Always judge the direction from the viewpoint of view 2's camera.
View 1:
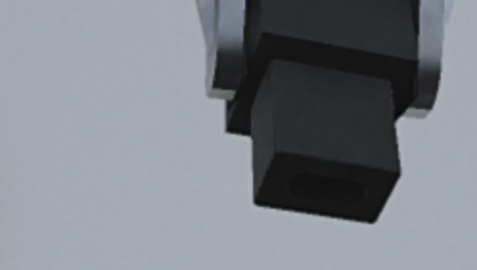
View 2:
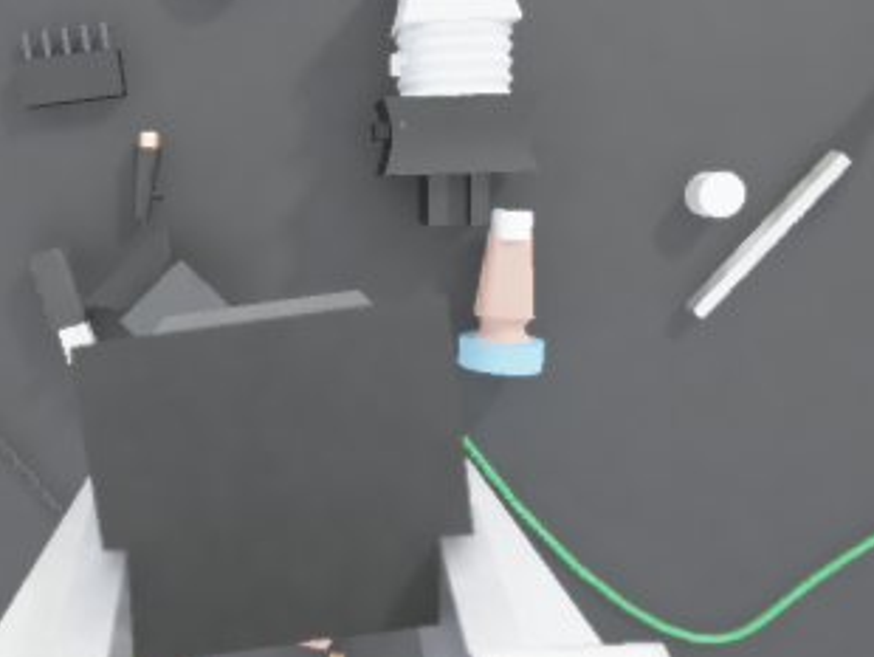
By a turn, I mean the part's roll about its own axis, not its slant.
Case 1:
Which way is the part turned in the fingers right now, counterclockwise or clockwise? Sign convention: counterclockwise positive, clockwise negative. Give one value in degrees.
5.6
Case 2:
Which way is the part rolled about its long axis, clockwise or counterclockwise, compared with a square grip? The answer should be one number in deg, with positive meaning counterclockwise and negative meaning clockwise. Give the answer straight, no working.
5.6
